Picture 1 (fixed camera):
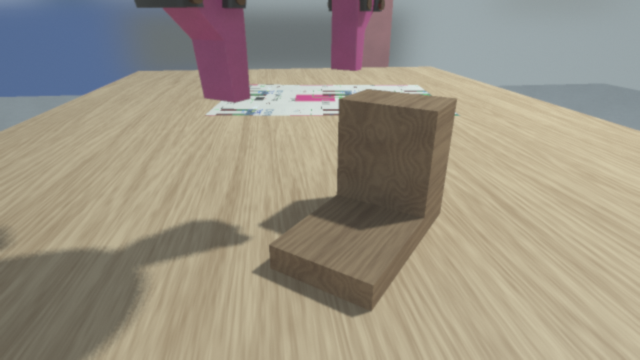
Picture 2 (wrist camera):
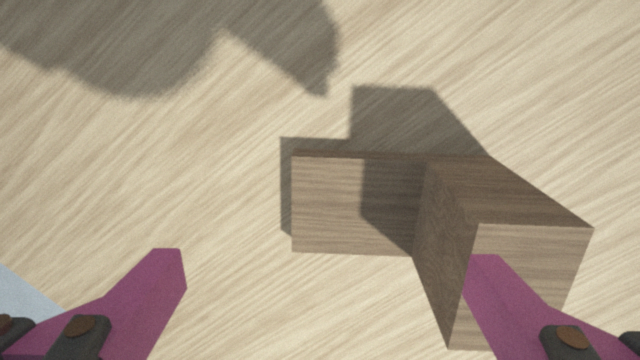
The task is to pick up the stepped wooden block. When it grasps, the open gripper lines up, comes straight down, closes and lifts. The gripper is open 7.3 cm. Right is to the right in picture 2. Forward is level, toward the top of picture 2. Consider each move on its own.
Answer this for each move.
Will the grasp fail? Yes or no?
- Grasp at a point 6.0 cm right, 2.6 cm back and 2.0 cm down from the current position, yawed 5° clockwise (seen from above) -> No
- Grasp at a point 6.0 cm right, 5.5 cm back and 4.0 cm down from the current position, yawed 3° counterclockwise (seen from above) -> Yes
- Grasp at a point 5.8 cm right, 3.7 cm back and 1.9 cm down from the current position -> No
